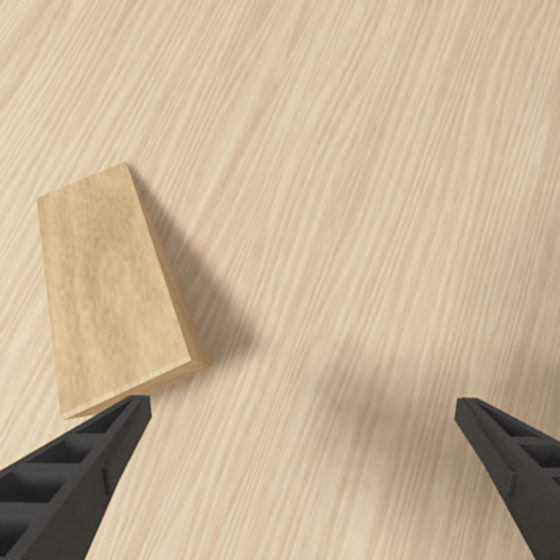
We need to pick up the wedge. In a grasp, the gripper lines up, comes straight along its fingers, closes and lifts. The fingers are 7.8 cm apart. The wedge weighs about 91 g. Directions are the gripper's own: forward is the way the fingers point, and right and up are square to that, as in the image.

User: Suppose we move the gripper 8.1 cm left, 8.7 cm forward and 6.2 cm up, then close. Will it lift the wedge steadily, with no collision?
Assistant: No
